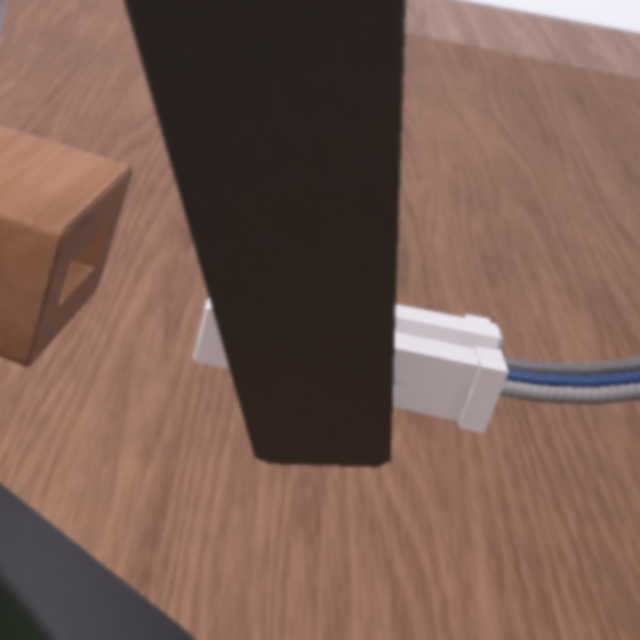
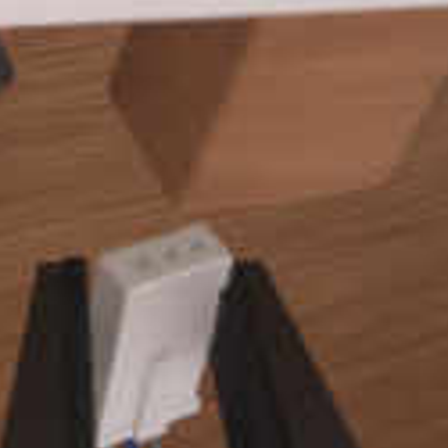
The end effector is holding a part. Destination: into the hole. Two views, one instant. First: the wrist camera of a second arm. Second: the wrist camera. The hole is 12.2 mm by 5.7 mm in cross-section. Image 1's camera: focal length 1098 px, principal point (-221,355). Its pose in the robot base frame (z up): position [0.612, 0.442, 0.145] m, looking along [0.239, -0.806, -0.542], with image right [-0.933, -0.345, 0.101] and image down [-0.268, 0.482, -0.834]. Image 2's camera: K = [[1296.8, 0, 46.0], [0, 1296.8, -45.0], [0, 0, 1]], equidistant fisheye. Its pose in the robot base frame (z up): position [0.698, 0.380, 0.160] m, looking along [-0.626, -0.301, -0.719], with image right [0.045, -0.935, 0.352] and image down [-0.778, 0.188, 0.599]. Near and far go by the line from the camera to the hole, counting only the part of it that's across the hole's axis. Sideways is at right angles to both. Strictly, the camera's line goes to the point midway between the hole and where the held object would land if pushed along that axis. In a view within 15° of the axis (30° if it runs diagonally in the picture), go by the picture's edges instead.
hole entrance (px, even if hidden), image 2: (246,138)
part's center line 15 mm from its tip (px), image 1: (369,348)
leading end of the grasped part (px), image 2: (167,254)
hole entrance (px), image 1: (83,264)

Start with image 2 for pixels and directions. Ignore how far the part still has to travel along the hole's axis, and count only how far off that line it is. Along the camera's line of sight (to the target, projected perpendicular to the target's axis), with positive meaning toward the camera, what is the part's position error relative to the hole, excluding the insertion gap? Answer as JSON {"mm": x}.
{"mm": 4}

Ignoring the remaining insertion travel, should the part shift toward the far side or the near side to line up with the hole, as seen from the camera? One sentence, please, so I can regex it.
It should shift toward the far side.
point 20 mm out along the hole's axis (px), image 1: (271,330)
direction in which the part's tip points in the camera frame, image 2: [0.09, -0.84, -0.53]

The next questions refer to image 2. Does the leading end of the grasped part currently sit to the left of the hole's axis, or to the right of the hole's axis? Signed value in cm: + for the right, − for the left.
-0.2
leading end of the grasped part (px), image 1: (204,313)
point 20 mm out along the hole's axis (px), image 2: (178,279)
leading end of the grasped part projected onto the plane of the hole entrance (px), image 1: (73,267)
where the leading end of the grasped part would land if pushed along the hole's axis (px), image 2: (214,152)

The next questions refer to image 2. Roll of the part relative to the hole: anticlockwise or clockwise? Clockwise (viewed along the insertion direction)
clockwise
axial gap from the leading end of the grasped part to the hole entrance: 1.4 cm

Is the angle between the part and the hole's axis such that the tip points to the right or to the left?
left

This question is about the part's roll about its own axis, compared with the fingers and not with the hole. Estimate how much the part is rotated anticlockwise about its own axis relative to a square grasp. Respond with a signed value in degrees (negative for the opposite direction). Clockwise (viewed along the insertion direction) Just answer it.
-28
